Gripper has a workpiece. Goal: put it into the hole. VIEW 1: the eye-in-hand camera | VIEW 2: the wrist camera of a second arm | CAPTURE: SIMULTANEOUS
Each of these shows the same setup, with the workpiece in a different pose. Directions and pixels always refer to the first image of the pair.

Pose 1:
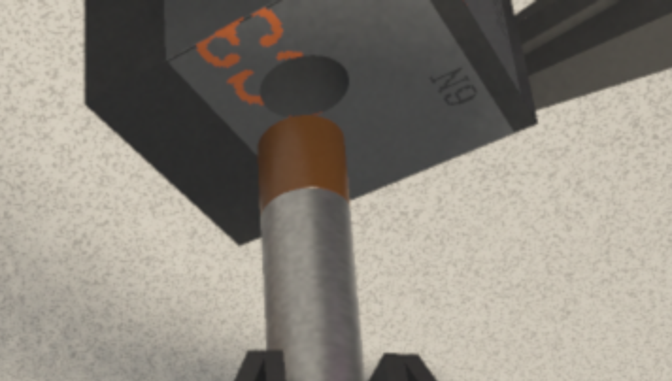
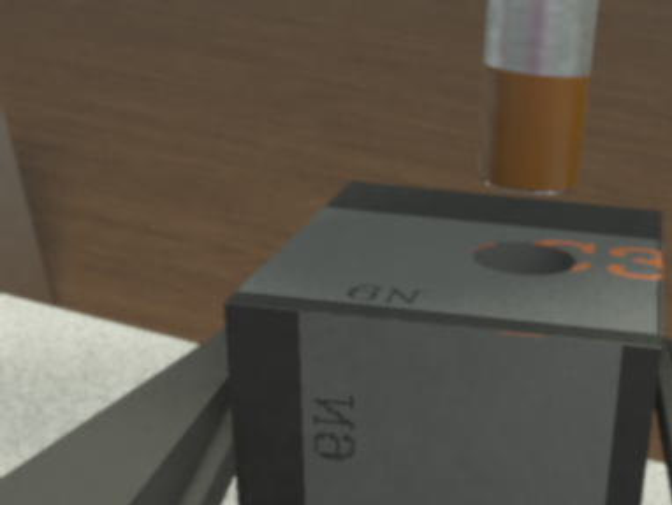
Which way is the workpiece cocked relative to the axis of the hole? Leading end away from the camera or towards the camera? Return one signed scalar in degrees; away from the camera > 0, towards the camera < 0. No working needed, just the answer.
+1.2
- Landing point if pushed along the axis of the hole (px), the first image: x=295, y=94
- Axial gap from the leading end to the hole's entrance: 7.8 mm

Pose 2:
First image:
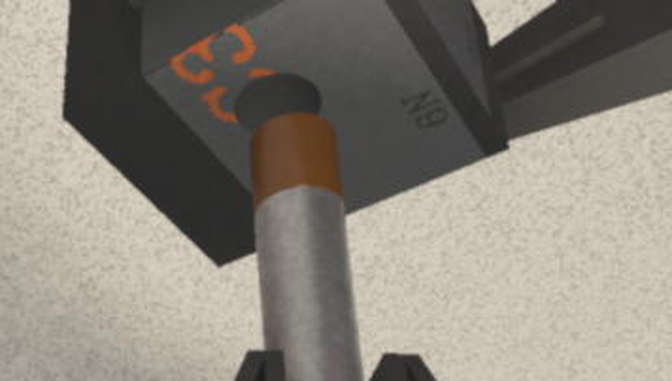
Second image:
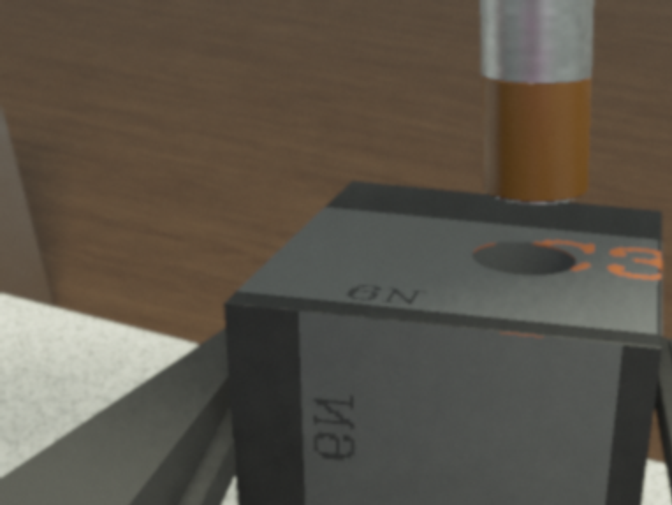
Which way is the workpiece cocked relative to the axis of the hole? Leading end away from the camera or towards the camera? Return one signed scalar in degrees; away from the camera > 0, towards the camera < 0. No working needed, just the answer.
-3.1
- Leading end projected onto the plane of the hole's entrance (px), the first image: x=288, y=94
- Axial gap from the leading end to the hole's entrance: 7.7 mm

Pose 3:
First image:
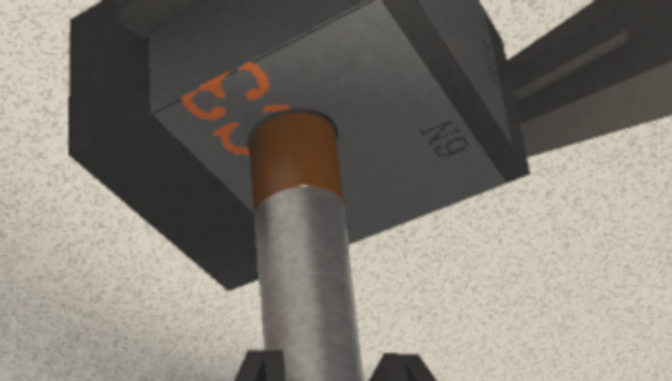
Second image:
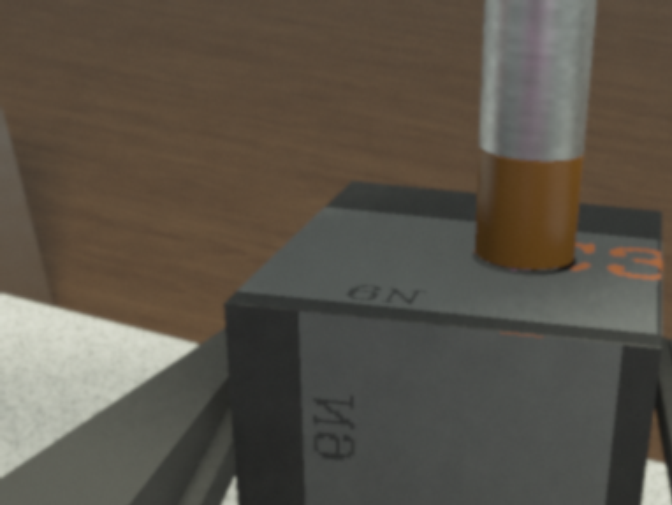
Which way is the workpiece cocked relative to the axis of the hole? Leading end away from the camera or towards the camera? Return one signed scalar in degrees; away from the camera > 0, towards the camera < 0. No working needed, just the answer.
0.0
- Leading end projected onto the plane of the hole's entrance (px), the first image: x=291, y=139
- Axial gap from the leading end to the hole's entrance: 0.1 mm
